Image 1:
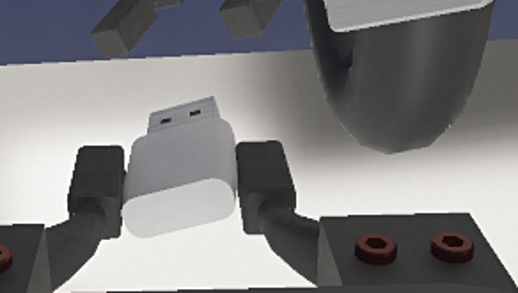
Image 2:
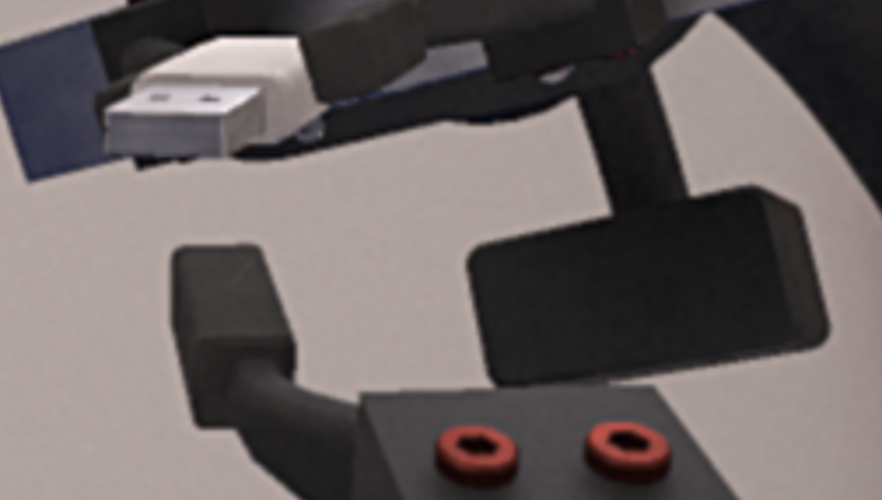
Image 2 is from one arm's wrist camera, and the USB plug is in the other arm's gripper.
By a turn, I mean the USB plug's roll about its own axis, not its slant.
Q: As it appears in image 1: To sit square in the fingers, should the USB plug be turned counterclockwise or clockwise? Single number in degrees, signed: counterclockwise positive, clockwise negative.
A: -16
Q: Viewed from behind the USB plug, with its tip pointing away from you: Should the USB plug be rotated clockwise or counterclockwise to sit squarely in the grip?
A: Clockwise
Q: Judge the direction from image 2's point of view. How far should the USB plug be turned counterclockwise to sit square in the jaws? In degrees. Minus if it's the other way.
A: 16
